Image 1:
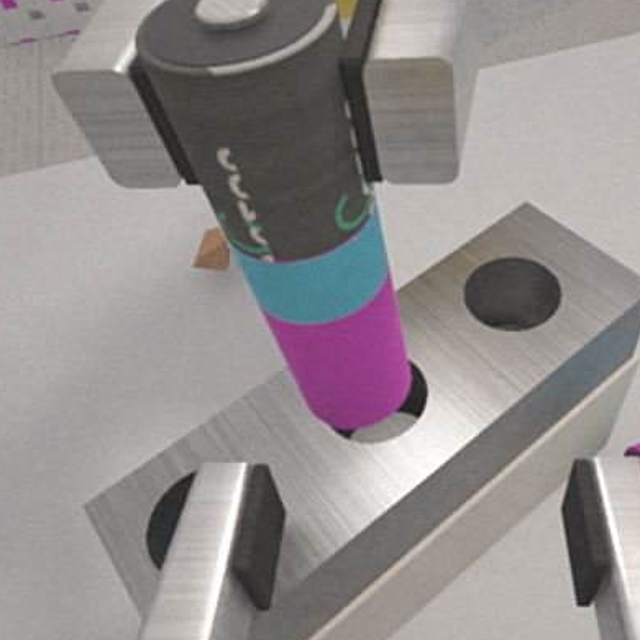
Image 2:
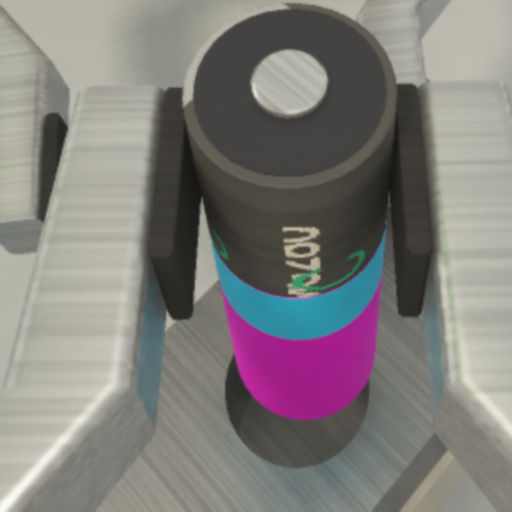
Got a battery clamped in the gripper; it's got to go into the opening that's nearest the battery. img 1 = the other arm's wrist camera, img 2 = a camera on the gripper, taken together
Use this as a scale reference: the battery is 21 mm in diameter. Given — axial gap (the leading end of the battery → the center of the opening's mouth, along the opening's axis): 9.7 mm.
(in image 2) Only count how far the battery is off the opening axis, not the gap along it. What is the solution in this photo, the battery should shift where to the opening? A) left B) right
A

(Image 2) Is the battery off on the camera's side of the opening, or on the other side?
the other side
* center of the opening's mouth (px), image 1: [374, 395]
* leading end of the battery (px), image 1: [357, 382]
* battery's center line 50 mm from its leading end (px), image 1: [287, 172]
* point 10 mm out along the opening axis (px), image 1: [366, 368]
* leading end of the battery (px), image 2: [305, 344]
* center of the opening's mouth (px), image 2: [297, 386]
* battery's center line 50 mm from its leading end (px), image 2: [295, 184]
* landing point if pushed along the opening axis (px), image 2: [306, 366]
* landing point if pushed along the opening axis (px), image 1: [365, 407]

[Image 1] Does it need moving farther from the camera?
Yes.

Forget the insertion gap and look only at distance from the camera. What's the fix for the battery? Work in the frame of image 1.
Move it away from the camera.
